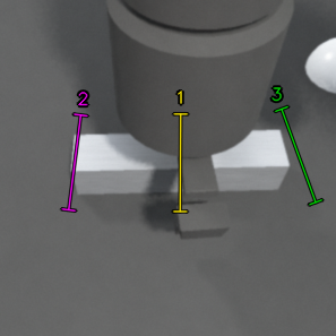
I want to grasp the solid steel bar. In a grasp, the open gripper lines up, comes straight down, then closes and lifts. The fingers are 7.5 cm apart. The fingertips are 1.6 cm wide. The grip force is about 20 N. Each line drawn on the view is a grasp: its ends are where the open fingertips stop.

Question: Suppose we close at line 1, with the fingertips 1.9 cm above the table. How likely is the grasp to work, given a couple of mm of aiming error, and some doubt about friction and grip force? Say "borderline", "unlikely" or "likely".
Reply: likely
